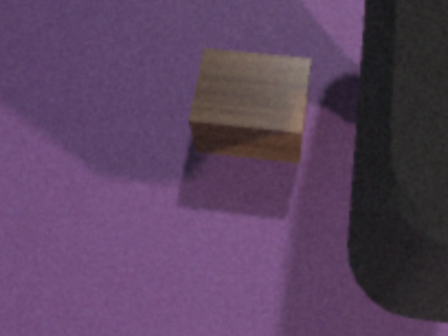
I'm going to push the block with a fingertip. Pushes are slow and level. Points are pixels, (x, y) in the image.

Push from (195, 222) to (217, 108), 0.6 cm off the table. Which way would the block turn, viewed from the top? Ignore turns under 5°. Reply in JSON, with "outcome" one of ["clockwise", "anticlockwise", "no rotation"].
{"outcome": "clockwise"}
